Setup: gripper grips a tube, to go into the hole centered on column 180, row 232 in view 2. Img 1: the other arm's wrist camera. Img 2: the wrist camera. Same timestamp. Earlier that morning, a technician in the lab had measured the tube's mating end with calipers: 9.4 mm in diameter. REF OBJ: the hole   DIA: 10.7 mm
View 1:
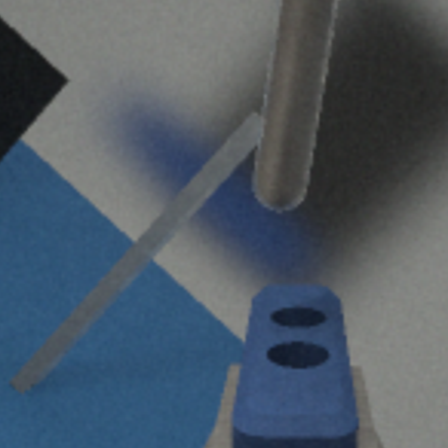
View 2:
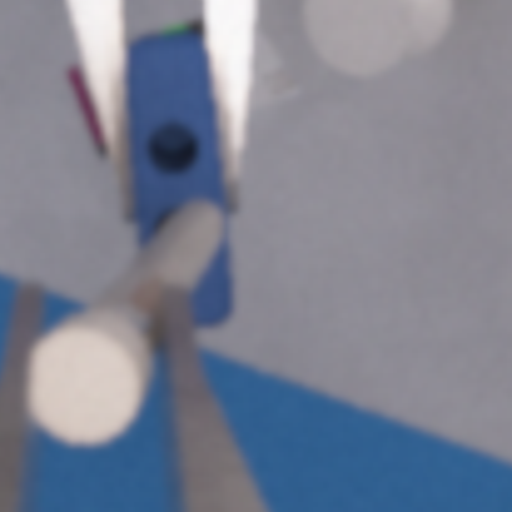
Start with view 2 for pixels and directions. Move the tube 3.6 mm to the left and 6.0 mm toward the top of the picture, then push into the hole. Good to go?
No. That move goes the wrong way. Tilt the tube's back end 8° to the right, pivoting on its leading end. Move the tube 3.6 mm to the left and 6.0 mm toward the bottom of the picture. Then push it straight in.
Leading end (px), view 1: (276, 209)
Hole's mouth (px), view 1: (298, 316)
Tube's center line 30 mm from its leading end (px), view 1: (303, 29)
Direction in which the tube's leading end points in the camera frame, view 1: [-0.15, 0.92, 0.35]
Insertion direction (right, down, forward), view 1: [-0.01, 0.94, 0.33]
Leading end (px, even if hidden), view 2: (201, 222)
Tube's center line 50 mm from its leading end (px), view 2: (160, 277)
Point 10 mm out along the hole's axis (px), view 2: (181, 241)
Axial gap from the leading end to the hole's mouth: 22.3 mm
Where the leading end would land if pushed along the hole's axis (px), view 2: (198, 203)
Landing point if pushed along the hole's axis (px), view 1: (275, 327)
